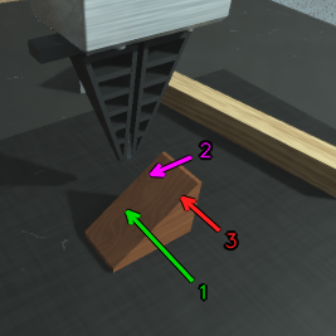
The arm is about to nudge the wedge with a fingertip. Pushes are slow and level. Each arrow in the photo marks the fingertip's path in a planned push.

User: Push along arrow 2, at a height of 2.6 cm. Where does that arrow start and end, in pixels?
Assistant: From (189, 157) to (151, 174)

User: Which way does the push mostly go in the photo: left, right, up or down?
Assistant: left

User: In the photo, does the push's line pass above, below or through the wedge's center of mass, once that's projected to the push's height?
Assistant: Above it

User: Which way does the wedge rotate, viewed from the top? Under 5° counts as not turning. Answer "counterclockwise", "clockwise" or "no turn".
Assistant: counterclockwise
